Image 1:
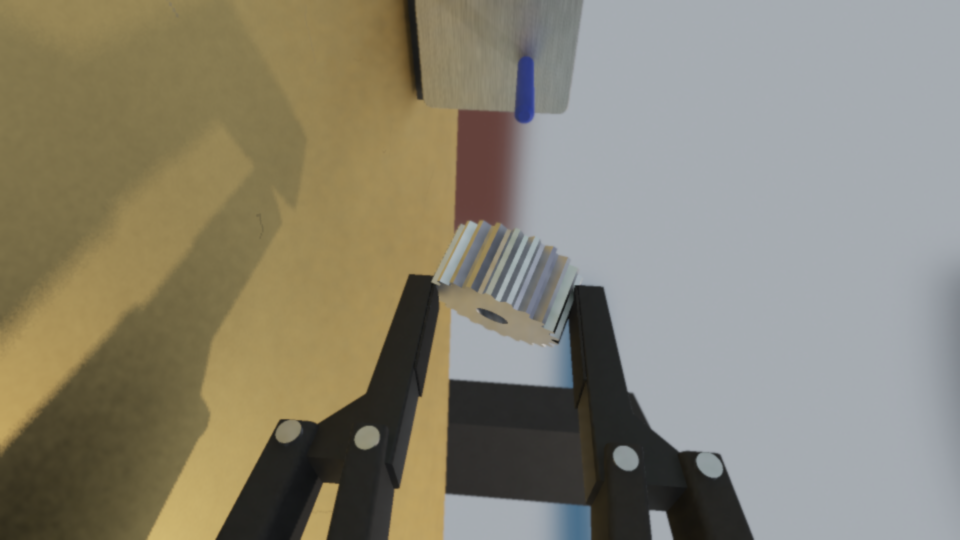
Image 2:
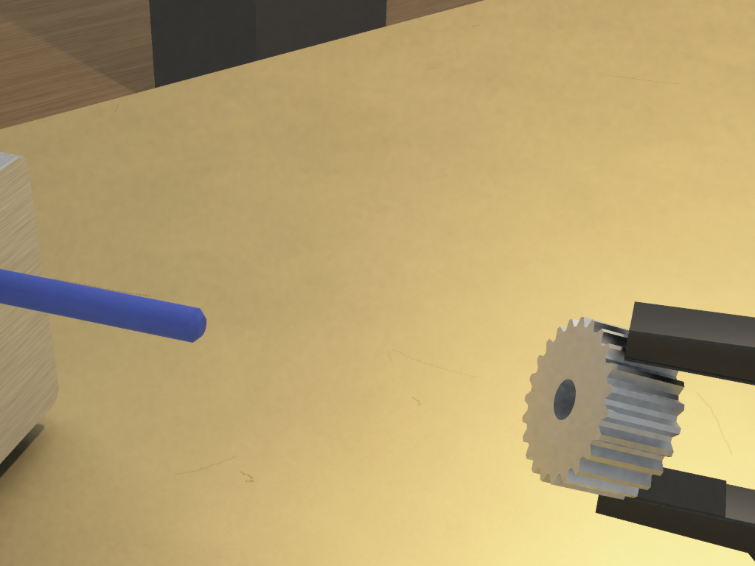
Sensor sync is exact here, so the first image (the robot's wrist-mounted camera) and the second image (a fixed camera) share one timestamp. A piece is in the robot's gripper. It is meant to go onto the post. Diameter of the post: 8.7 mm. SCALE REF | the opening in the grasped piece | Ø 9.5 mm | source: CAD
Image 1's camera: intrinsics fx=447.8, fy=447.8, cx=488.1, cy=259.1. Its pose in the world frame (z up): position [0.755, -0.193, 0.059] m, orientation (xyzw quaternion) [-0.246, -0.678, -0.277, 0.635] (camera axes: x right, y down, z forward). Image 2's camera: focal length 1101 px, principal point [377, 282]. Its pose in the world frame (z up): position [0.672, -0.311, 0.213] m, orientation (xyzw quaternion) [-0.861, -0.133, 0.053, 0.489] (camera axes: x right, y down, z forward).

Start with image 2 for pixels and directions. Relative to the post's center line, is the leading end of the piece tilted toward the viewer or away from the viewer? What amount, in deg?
toward, 31°

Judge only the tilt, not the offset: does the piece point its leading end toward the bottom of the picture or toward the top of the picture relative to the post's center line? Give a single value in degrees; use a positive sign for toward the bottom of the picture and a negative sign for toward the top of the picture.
-2

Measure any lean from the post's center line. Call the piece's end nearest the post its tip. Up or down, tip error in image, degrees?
Up 2°

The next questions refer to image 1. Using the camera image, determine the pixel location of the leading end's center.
[517, 258]

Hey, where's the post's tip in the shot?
[524, 116]

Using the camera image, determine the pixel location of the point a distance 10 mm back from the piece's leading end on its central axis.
[503, 289]

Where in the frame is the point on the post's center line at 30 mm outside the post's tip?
[523, 151]

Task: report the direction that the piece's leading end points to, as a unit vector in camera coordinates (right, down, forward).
[0.40, -0.85, 0.33]

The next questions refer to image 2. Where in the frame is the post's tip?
[202, 326]

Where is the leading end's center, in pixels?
[564, 399]

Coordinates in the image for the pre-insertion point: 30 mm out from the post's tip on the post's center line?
[318, 350]

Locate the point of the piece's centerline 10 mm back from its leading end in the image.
[602, 408]

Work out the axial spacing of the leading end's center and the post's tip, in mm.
89 mm

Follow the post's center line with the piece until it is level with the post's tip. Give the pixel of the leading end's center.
[203, 326]

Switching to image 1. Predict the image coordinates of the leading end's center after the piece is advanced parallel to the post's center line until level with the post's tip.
[522, 117]
